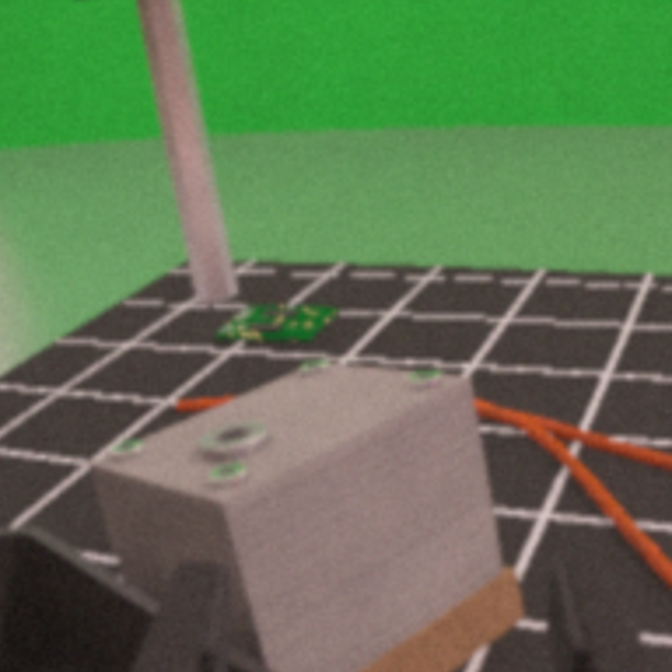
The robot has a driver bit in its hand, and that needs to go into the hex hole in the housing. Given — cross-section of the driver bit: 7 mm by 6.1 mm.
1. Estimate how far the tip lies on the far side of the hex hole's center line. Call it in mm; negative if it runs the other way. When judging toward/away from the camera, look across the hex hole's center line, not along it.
8.5
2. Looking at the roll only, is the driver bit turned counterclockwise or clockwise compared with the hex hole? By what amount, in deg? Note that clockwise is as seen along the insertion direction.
Hard to tell from this view: probably between 17.0° clockwise and 23.0° counterclockwise. A closer look or another angle would help.
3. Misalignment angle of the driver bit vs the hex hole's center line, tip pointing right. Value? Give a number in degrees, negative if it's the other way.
-0.9
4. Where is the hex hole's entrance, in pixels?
(232, 434)
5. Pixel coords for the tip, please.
(218, 298)
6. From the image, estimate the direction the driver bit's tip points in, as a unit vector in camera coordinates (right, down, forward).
[0.17, 0.94, 0.30]
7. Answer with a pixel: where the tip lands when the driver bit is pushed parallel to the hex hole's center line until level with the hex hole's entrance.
(246, 416)
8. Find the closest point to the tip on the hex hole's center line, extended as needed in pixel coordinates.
(202, 312)
